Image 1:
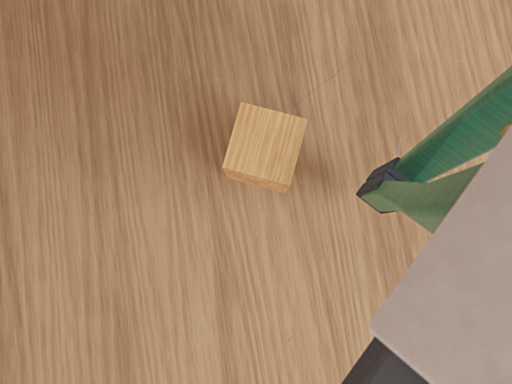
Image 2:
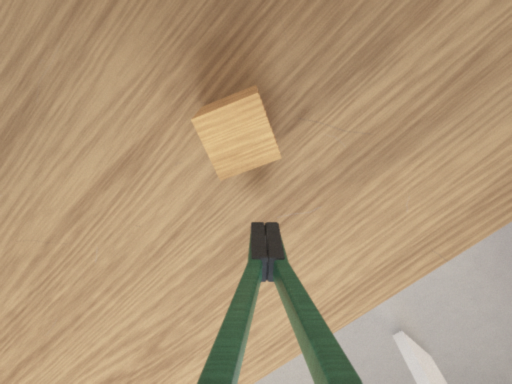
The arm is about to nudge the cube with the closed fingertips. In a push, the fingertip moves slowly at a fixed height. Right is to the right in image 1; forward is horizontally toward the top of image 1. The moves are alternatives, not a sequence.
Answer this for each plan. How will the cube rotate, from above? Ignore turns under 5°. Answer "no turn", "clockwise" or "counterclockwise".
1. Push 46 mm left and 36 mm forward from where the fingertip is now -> counterclockwise
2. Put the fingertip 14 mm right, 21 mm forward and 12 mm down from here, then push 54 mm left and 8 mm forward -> counterclockwise
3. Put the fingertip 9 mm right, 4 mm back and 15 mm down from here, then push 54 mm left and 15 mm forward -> clockwise
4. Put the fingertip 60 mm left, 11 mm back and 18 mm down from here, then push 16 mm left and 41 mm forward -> clockwise
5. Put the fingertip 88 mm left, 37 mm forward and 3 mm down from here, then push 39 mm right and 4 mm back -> clockwise
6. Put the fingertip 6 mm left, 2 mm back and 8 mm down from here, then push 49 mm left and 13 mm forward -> clockwise
